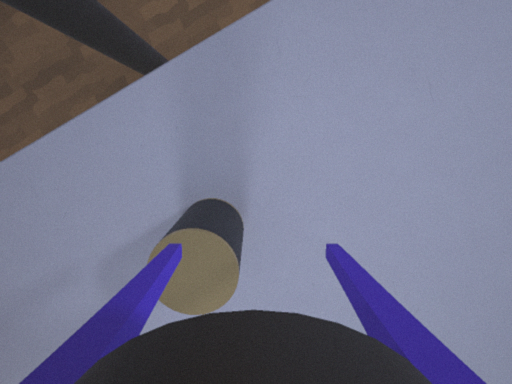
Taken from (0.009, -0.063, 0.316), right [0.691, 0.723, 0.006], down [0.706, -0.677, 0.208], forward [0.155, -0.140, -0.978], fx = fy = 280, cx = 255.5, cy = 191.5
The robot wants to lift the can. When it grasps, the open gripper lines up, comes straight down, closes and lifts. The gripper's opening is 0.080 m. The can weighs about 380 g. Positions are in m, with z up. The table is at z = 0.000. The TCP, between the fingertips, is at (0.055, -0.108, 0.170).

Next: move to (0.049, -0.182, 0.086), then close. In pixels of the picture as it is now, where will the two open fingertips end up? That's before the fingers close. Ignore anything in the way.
(144, 260) and (234, 260)

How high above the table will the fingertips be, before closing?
0.086 m

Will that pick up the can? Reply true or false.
false

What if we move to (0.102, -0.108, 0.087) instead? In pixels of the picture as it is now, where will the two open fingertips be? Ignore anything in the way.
(245, 247) and (337, 247)

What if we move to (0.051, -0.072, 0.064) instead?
(235, 172) and (323, 173)
